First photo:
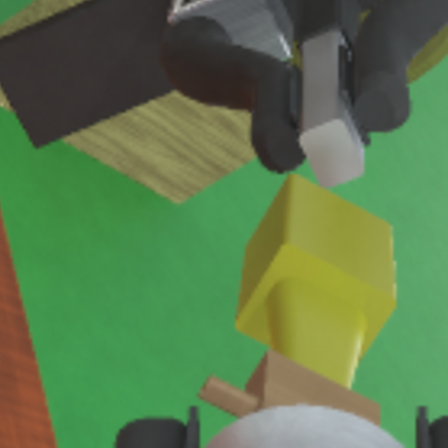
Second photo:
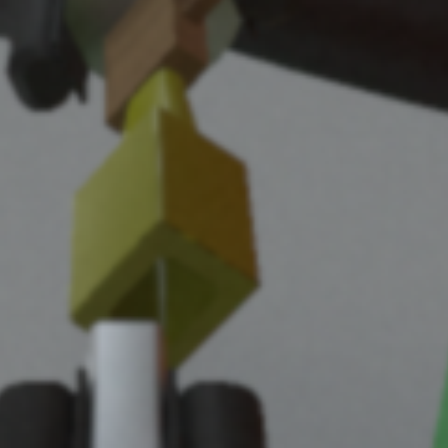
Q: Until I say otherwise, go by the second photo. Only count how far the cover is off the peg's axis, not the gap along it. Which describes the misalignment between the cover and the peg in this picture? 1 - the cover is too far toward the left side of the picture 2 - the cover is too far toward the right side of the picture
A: 2
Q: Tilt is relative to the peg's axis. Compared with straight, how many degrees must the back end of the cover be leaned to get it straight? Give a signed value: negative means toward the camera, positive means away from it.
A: +3°
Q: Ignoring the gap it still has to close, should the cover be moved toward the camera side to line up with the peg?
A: Yes
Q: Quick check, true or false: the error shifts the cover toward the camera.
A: False
